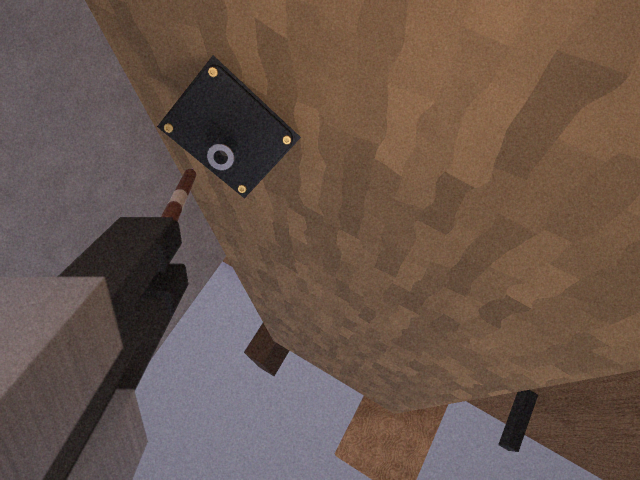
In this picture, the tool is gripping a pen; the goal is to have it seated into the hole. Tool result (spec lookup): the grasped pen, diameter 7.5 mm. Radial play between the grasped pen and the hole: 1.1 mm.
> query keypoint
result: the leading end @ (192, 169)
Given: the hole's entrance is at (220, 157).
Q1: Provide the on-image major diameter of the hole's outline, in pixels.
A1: 15 px
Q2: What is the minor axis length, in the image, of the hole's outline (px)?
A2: 13 px
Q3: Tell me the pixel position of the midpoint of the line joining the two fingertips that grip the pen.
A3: (155, 254)
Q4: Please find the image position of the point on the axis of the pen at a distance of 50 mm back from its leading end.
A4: (182, 190)
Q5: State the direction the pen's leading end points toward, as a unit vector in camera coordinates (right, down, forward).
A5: [-0.16, -0.39, 0.90]
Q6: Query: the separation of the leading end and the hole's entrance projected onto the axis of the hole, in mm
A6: 7 mm
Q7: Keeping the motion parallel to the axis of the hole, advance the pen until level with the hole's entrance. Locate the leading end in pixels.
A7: (195, 166)
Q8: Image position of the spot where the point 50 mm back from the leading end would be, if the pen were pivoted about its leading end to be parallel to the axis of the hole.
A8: (172, 194)
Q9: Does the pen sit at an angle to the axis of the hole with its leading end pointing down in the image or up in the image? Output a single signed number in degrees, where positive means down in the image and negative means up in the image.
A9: 2.2
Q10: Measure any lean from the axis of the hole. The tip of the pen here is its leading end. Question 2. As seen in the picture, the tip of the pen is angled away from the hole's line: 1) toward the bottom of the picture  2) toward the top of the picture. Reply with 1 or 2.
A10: 1
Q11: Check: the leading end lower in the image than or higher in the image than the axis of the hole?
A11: Lower
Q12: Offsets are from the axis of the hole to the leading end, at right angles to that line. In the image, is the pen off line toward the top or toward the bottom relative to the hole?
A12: Toward the bottom
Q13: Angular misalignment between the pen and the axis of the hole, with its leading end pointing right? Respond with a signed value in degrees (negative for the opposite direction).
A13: -6.7
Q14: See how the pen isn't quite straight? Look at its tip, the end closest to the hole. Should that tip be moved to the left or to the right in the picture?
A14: Right
